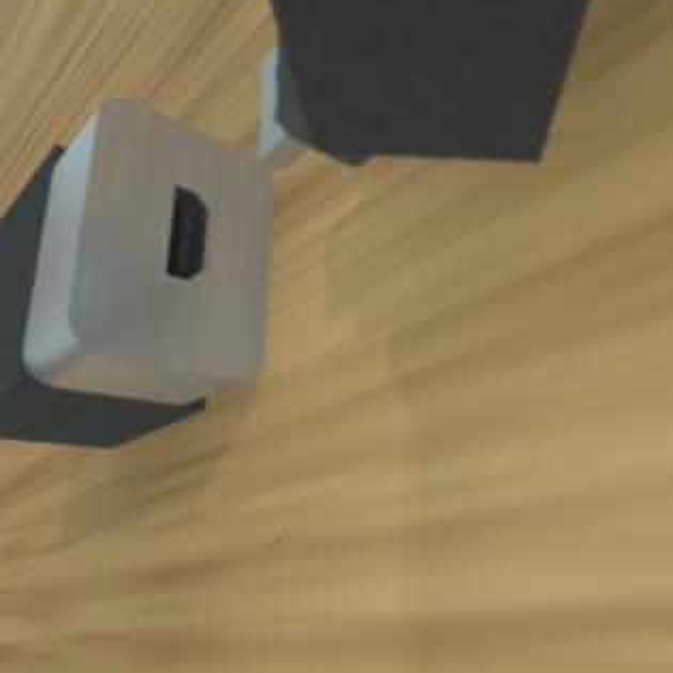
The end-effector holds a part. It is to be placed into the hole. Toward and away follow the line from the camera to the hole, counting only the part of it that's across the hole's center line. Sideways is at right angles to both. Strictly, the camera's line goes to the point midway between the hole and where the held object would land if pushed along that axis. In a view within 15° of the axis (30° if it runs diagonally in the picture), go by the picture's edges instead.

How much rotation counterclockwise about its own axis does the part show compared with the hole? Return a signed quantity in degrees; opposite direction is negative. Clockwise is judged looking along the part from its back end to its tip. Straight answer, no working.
0
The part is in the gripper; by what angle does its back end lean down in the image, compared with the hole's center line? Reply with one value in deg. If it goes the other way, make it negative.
-3
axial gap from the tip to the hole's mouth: 3.0 cm
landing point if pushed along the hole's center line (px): [171, 213]
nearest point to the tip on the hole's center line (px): [297, 148]
